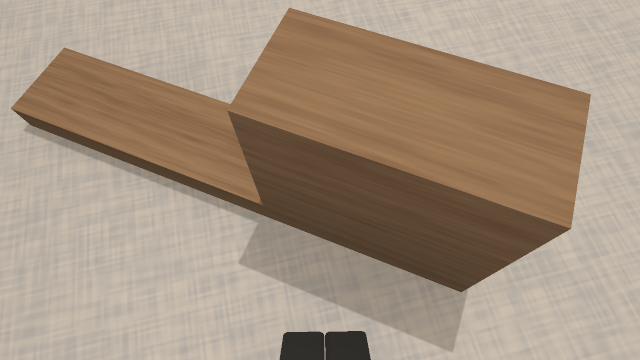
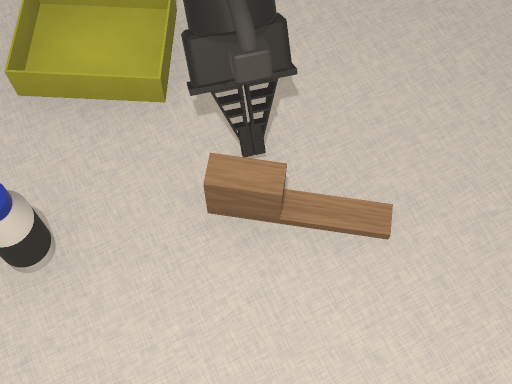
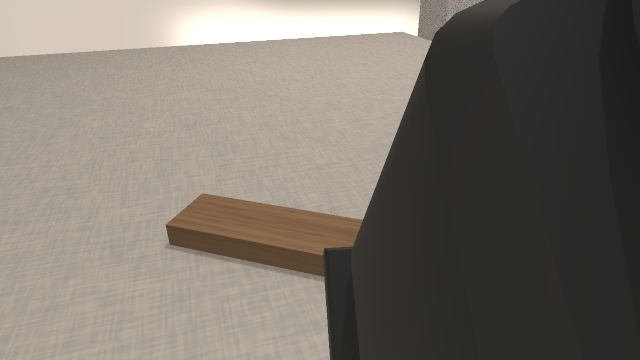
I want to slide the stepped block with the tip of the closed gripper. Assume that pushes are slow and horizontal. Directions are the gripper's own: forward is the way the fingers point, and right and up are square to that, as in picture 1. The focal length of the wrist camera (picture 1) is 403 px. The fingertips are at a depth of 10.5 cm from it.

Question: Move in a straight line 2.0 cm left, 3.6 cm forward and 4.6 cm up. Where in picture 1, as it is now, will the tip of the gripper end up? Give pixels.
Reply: (259, 150)

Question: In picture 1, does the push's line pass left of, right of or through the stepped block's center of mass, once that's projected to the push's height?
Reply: Left of it

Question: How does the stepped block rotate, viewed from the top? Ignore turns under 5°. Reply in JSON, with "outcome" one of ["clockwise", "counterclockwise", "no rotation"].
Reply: {"outcome": "clockwise"}
